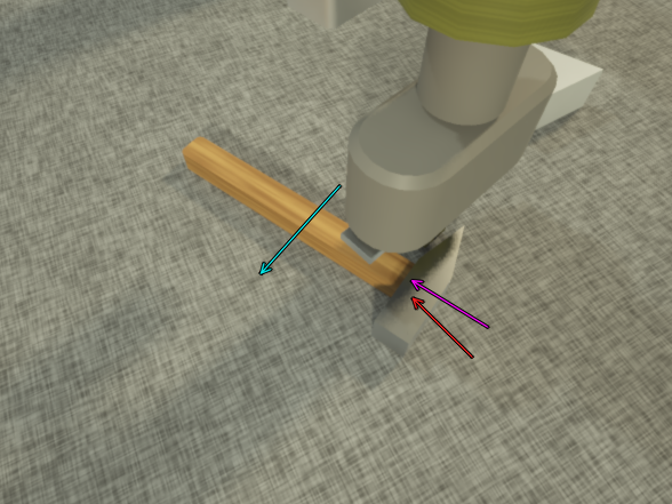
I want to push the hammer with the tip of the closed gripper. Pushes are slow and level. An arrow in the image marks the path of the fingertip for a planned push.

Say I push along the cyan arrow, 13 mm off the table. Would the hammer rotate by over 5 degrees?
Yes
